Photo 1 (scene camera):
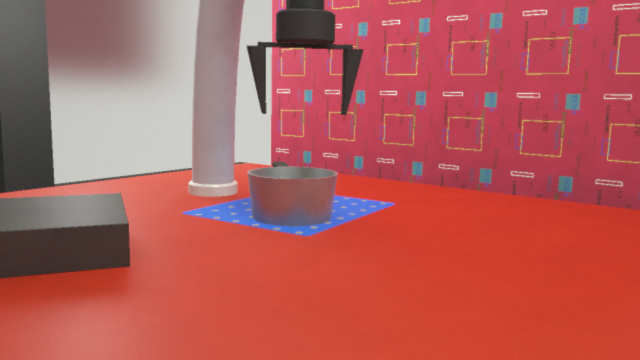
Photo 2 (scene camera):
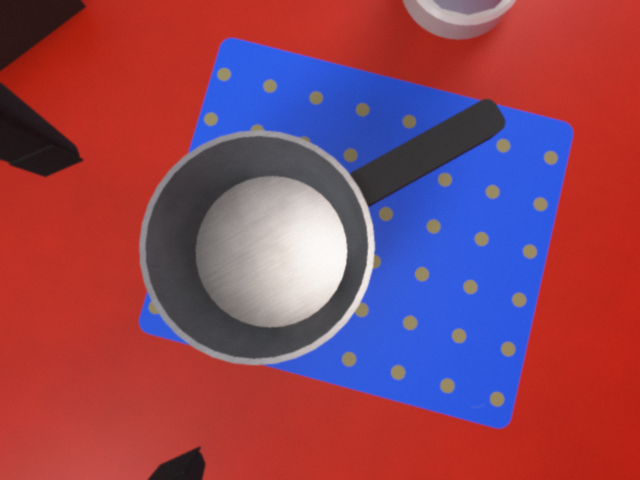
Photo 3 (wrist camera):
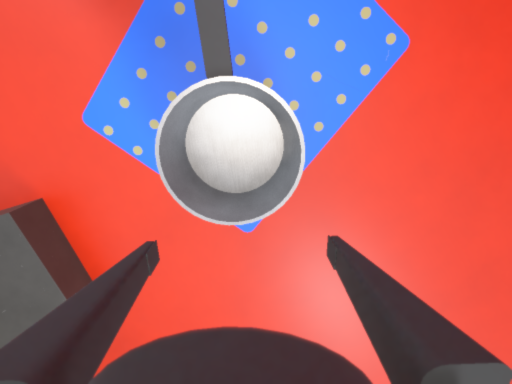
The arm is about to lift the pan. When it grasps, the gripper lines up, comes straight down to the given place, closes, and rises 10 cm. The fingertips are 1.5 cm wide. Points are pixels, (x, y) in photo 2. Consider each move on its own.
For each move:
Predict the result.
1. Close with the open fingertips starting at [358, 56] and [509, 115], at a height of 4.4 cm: A finger catches its edge, and pushes it aside.
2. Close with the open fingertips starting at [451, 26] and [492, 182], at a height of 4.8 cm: It swings in the fingers, since they grip too far from its center of mass.
